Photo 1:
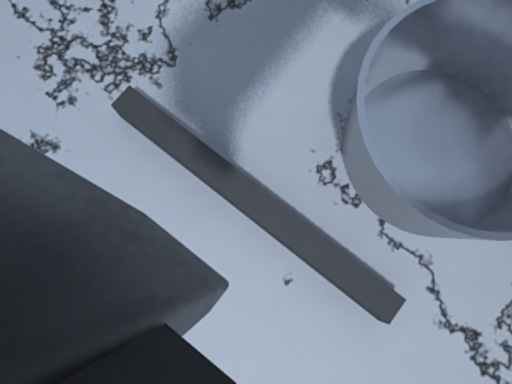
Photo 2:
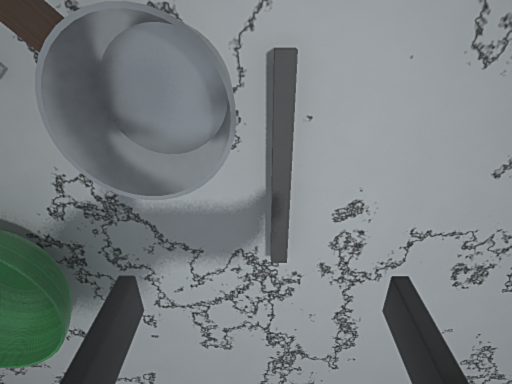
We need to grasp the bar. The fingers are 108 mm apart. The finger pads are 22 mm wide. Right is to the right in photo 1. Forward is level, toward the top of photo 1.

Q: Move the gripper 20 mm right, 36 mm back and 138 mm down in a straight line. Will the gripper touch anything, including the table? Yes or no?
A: No
